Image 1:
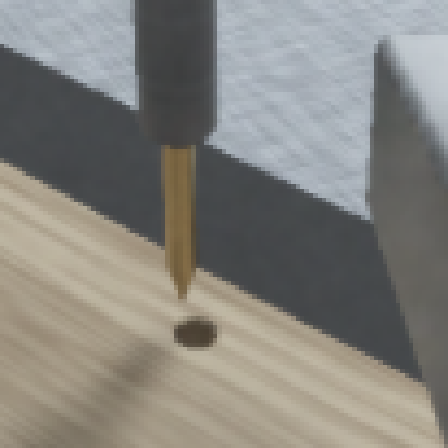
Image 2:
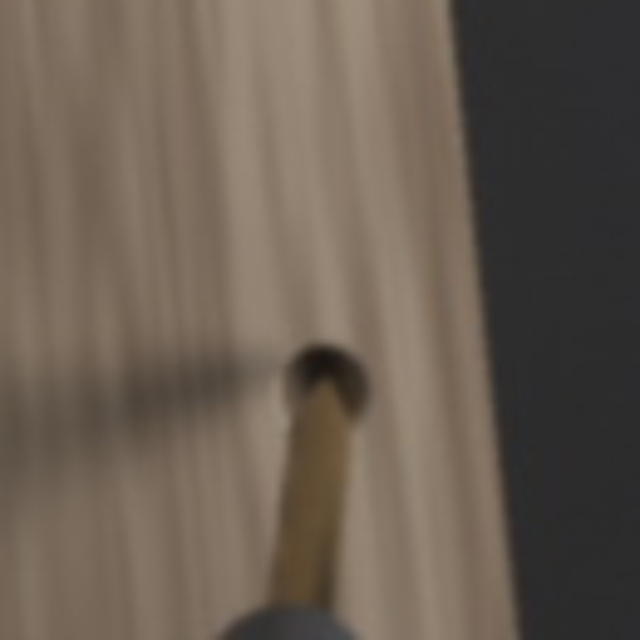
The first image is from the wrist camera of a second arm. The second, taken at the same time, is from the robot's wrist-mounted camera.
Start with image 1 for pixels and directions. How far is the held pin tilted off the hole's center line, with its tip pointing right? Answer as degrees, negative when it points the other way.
5
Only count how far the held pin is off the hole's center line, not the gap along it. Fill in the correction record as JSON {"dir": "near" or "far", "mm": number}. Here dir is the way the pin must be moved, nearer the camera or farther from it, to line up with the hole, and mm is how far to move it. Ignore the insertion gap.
{"dir": "near", "mm": 2.0}
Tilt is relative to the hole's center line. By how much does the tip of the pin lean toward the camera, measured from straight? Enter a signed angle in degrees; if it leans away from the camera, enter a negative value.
-5°
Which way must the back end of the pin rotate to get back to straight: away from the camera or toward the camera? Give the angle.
Away from the camera, 5°
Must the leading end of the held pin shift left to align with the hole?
no
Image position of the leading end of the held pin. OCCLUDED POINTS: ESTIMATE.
(182, 299)
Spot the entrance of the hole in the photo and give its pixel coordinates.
(195, 332)
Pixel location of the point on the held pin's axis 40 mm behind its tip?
(177, 66)
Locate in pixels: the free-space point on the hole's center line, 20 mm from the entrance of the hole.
(206, 219)
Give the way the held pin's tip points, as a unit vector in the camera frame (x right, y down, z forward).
[0.04, 0.86, 0.50]
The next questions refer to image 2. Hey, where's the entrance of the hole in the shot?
(322, 393)
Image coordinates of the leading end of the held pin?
(326, 381)
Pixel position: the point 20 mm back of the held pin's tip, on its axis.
(305, 567)
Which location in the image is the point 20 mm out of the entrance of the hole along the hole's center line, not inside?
(337, 579)
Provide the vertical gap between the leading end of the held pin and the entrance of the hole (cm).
0.41 cm
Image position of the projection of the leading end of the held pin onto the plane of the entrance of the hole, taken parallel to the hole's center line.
(323, 349)
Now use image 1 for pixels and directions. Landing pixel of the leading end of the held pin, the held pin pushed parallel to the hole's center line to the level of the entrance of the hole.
(180, 321)
